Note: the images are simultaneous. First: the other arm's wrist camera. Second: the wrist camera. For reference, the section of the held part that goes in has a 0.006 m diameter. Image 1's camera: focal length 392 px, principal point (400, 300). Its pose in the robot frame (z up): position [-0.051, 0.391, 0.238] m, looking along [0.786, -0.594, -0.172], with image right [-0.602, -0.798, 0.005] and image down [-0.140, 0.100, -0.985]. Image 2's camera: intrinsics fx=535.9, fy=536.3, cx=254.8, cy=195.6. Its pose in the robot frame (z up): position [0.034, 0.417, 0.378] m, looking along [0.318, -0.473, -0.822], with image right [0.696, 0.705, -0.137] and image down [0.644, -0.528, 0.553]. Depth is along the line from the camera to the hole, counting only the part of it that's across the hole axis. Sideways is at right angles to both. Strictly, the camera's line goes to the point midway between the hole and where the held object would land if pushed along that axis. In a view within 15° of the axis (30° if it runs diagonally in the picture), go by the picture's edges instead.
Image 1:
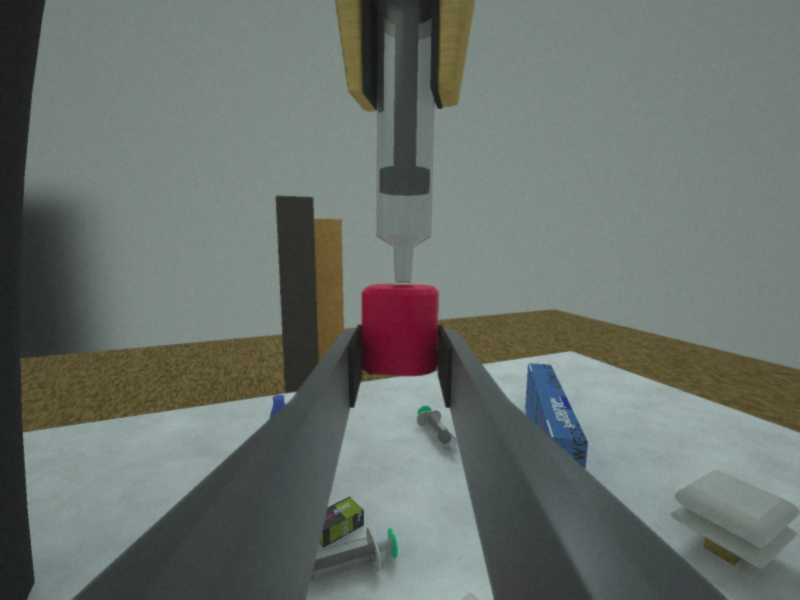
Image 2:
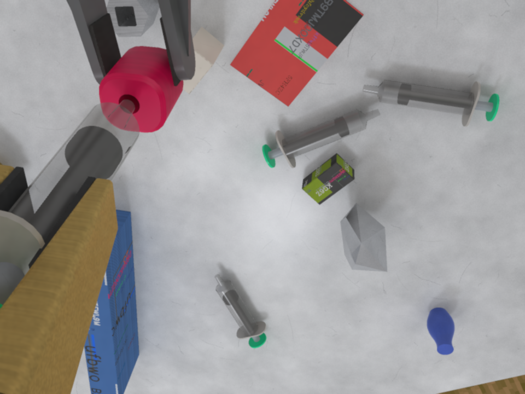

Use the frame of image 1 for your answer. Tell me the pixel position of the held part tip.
(403, 282)
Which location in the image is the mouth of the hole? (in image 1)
(403, 286)
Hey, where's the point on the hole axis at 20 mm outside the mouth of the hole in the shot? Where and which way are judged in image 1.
(404, 218)
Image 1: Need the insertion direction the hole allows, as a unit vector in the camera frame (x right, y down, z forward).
[-0.01, 0.99, 0.12]
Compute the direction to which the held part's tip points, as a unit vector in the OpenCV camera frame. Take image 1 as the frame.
[-0.01, 0.99, 0.12]
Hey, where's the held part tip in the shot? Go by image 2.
(127, 106)
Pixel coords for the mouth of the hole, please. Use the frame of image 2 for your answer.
(129, 104)
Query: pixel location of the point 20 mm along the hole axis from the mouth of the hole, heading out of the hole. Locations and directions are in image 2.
(107, 134)
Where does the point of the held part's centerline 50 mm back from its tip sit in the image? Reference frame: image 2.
(63, 197)
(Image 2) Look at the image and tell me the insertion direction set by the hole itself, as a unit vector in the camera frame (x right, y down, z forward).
[0.14, -0.60, 0.79]
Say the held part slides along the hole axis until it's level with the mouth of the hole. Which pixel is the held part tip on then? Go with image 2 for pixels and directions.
(129, 104)
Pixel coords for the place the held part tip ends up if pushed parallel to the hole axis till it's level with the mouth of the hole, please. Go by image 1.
(403, 286)
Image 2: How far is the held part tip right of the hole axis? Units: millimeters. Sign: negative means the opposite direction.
0.0
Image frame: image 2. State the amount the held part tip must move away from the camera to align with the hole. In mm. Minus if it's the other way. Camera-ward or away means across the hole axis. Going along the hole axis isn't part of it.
0.0
